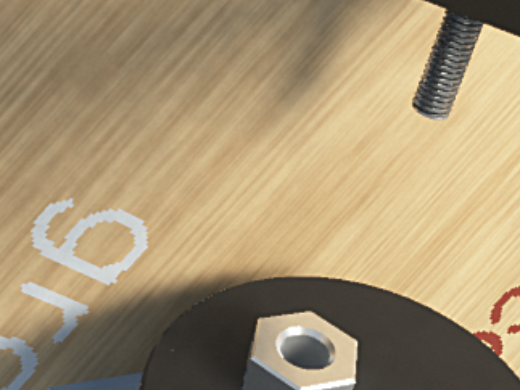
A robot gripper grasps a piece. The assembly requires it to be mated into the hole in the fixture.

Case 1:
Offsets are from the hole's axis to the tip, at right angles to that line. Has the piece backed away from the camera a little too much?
Yes
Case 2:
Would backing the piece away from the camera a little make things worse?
Yes
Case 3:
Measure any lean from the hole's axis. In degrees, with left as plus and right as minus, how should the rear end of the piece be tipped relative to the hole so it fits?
+2°
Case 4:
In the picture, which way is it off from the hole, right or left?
right
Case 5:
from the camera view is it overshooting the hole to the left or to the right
to the right
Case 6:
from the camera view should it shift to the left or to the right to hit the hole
to the left
